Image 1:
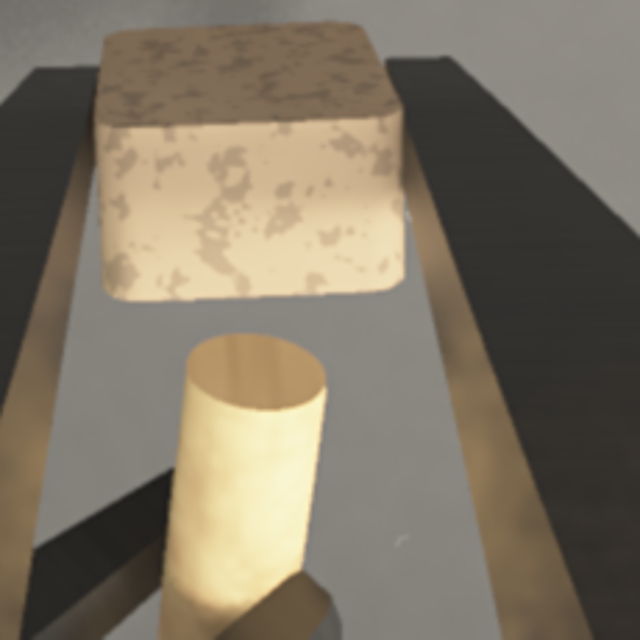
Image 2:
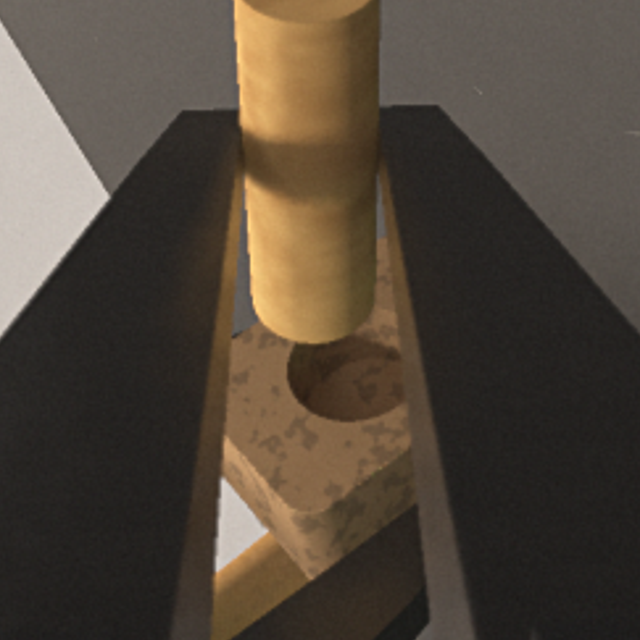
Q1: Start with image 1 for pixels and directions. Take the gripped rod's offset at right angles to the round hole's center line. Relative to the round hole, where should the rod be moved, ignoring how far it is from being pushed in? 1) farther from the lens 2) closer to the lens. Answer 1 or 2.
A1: 1
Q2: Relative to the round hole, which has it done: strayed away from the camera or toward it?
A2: toward
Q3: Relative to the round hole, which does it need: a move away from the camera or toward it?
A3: away
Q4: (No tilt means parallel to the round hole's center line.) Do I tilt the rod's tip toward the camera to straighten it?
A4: No.
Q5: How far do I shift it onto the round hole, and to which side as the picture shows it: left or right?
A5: 0.7 mm to the left
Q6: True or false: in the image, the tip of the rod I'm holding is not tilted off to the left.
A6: True
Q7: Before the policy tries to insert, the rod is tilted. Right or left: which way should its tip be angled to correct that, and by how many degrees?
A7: Left, 8 degrees
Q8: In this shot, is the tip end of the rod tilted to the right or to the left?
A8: It's tilted to the right.
